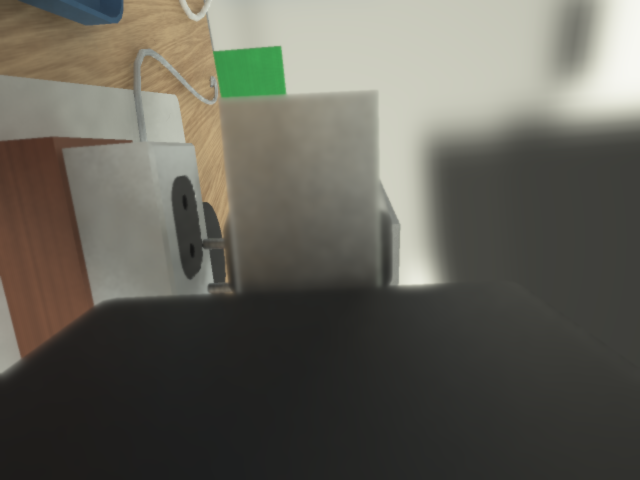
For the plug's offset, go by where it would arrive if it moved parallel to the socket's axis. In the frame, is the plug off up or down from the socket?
down

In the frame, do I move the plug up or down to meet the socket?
up

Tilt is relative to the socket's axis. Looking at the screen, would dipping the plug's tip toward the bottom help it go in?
Yes

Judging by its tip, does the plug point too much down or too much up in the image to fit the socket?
up

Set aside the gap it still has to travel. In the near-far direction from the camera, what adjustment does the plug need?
Move it nearer the camera.

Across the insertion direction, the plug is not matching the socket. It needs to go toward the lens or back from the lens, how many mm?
Toward the lens, 9.5 mm.

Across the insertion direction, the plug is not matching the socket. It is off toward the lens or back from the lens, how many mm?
Back from the lens, 9.5 mm.
